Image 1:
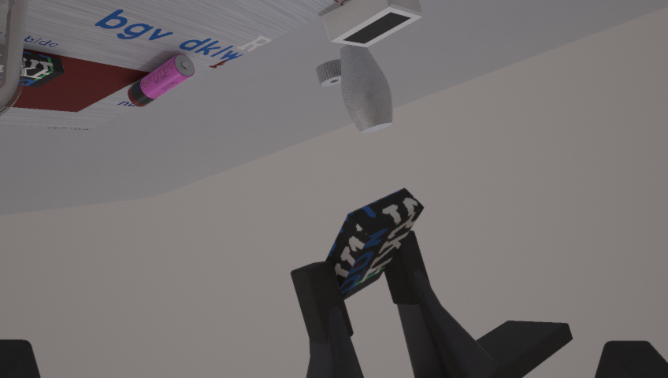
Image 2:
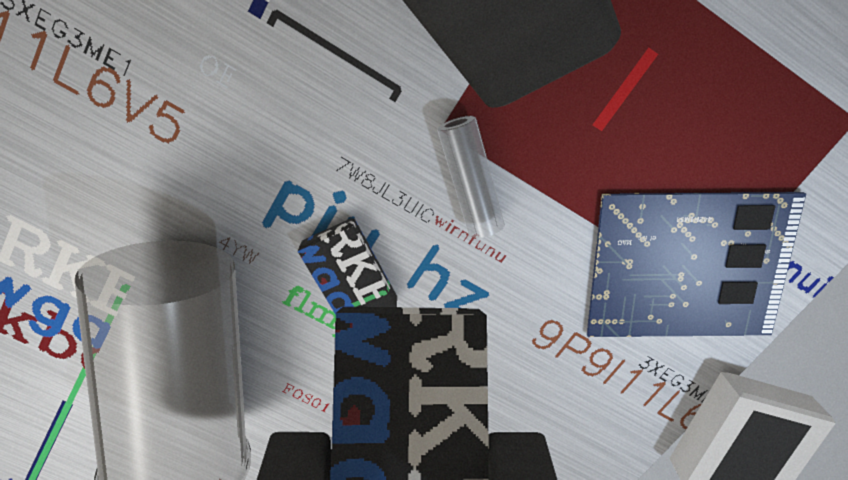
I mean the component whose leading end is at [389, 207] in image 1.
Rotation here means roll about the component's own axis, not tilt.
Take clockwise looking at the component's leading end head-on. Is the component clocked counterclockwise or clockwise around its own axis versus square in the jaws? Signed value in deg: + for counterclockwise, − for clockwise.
7
